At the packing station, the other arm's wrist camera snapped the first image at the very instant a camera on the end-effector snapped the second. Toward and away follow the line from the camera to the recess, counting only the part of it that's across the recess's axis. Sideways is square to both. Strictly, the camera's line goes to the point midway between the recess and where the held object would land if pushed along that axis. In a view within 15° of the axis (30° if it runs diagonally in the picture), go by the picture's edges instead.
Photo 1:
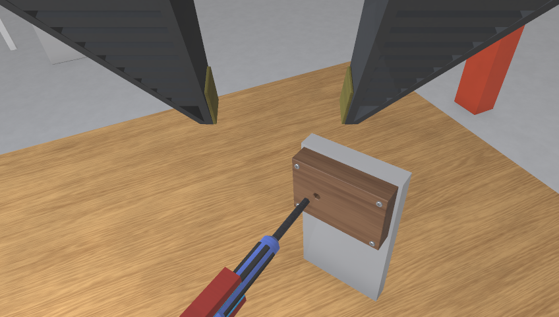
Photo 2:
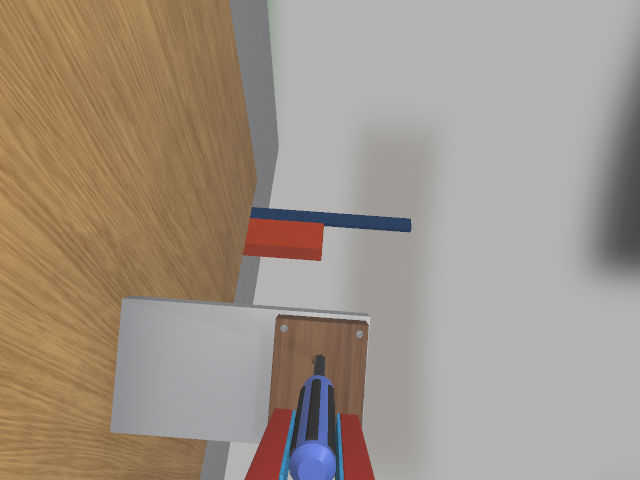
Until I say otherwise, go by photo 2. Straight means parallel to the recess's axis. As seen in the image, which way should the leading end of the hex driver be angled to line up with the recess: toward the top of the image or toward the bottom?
bottom

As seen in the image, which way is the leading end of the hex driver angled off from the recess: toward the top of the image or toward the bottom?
top

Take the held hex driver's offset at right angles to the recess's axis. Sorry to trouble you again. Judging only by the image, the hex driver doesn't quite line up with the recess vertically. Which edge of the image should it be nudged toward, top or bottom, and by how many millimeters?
Bottom, 3 mm

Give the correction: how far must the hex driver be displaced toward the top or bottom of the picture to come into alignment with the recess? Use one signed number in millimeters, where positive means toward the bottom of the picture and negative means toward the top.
+3 mm

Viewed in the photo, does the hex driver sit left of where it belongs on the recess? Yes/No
No

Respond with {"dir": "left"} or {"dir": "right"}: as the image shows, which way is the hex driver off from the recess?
{"dir": "right"}
